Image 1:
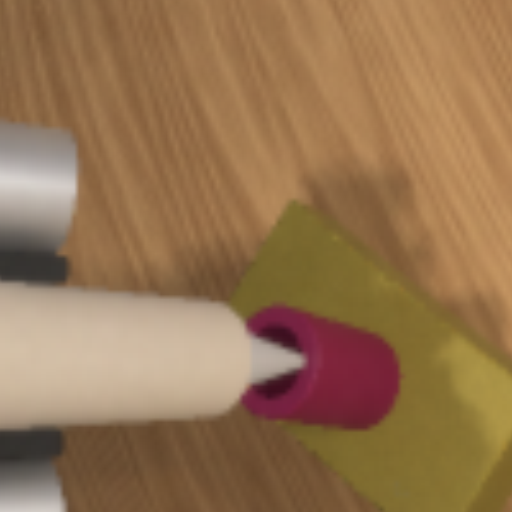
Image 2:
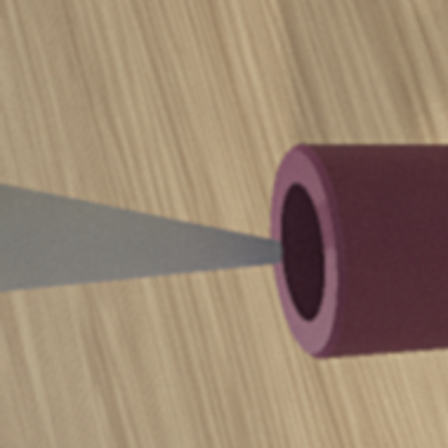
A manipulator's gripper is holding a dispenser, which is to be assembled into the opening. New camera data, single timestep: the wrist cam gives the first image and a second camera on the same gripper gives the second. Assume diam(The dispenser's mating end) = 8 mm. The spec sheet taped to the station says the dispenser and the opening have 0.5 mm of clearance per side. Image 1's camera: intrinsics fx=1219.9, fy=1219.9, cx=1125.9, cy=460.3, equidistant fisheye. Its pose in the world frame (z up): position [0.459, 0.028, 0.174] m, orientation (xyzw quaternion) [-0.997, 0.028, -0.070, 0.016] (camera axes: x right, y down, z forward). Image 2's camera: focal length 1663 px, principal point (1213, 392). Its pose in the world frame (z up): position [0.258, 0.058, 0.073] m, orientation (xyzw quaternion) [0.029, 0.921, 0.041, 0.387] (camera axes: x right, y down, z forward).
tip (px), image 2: (277, 252)
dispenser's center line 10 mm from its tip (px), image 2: (99, 243)
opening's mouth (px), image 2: (302, 252)
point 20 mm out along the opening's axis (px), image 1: (182, 341)
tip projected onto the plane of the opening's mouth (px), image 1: (300, 361)
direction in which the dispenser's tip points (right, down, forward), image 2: [0.71, 0.00, 0.71]
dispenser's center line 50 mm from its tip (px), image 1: (29, 356)
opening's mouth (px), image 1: (272, 361)
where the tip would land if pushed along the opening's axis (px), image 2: (281, 252)
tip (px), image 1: (299, 361)

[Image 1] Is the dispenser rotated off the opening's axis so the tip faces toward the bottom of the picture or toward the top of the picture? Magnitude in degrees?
up, 5°

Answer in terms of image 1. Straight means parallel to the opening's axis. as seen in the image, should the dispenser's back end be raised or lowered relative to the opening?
it should be raised.
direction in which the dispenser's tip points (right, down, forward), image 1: [-0.13, -0.06, 0.99]
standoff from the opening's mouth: 0.2 mm

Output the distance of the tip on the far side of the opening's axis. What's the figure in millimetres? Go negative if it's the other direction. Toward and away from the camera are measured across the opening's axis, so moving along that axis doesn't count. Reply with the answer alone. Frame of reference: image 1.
-4.3
